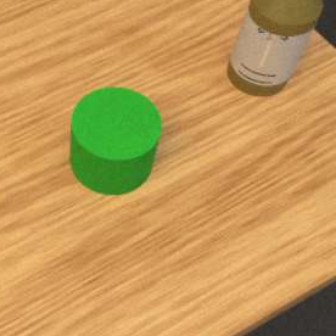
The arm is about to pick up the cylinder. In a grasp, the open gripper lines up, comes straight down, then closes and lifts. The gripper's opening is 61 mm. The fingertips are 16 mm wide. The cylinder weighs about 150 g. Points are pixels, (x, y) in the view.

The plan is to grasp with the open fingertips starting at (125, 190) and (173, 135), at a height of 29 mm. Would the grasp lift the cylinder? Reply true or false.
false
